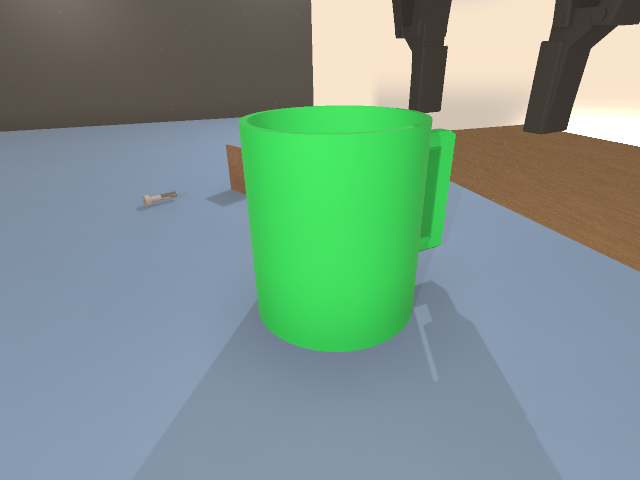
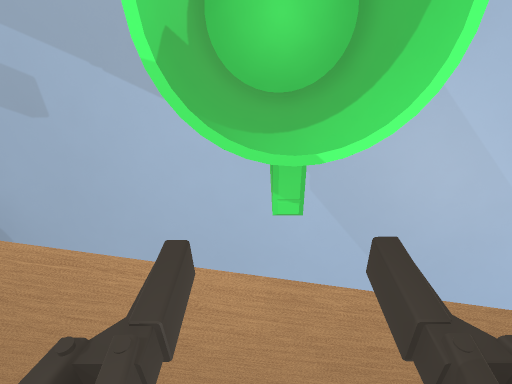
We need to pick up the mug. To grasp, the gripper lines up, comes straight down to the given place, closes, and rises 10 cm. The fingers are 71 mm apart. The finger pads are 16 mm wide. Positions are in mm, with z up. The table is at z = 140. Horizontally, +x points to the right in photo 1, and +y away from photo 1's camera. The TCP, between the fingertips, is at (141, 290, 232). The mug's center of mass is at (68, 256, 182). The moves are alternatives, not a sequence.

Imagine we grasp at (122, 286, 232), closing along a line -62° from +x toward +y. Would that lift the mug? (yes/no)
no

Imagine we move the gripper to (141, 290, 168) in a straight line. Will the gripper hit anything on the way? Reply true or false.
false

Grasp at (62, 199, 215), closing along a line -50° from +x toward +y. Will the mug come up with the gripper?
No

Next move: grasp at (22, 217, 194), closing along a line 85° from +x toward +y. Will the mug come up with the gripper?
No

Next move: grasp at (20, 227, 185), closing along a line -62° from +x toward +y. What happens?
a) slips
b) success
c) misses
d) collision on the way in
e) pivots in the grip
a

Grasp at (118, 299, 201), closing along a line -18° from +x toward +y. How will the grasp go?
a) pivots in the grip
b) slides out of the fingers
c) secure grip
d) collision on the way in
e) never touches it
b

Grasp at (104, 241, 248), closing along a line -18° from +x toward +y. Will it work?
No

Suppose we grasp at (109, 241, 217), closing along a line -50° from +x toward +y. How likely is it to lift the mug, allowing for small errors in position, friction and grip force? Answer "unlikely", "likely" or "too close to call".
too close to call

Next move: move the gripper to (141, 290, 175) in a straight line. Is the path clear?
Yes

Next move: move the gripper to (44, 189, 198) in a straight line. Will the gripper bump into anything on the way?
Yes

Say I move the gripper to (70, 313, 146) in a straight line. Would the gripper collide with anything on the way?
Yes.
